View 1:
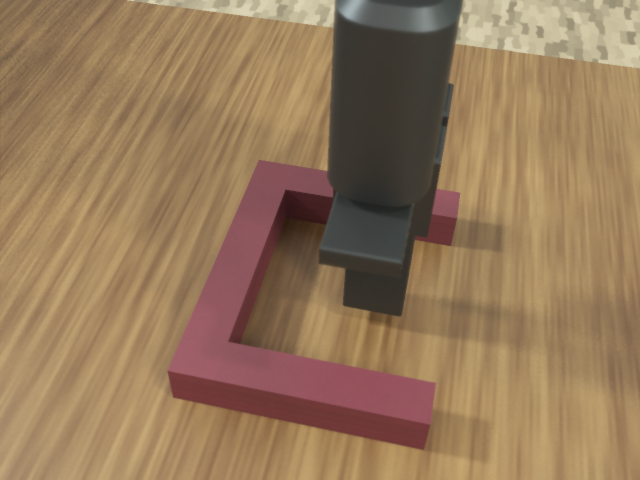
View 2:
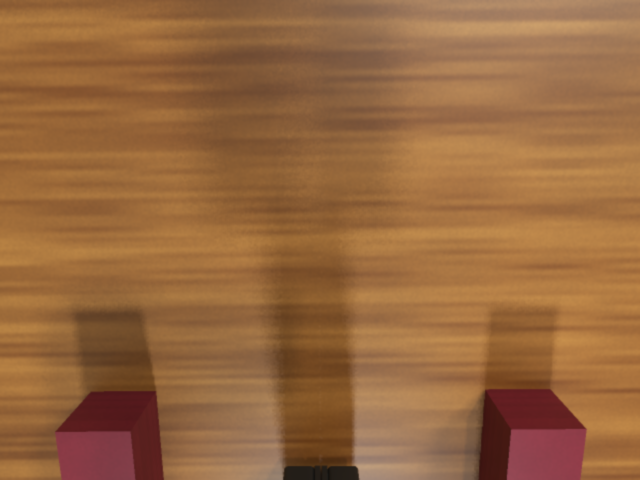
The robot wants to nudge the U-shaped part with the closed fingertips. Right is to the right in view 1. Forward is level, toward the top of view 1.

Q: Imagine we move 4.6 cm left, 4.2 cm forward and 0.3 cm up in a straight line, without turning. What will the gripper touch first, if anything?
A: The U-shaped part
